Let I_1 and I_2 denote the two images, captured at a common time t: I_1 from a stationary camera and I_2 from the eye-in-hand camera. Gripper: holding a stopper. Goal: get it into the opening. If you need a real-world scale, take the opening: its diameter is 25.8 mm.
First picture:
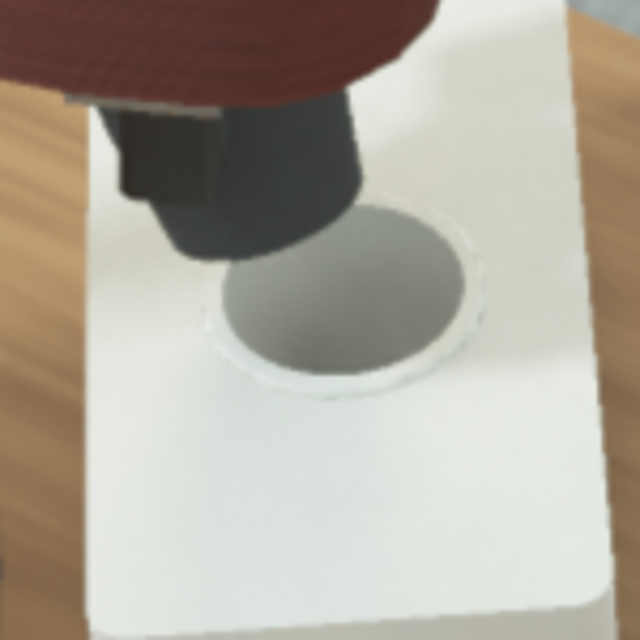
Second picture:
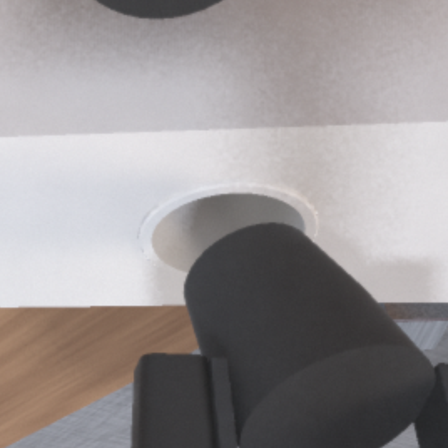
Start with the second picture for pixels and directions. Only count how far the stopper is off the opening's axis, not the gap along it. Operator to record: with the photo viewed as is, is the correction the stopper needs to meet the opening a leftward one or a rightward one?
Leftward
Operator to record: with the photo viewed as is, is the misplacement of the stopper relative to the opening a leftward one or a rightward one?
Rightward
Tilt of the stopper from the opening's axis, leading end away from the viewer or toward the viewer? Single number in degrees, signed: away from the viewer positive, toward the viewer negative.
10
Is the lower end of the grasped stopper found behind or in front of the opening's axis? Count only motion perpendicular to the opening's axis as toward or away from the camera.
In front
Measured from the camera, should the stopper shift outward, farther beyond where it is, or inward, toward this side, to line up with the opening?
Outward
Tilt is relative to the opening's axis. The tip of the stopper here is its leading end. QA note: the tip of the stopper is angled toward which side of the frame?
Left
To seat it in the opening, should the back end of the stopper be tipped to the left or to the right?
left
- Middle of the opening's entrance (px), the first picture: (342, 288)
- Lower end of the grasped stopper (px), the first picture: (266, 206)
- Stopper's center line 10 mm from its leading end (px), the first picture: (235, 124)
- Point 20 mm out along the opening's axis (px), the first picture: (328, 150)
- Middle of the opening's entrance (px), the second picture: (227, 237)
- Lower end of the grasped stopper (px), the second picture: (248, 275)
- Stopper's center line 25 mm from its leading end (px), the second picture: (330, 405)
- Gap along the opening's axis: 11.8 mm
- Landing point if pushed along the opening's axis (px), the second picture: (238, 213)
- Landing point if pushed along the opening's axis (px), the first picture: (275, 286)
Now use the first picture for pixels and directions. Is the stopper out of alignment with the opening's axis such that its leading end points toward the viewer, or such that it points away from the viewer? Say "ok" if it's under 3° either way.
Toward
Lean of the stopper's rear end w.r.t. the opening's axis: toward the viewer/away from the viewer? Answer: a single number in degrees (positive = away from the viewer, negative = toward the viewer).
16
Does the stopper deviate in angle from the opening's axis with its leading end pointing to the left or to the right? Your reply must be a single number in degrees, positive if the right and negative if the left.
12
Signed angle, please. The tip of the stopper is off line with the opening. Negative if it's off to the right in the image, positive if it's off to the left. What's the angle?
-12°
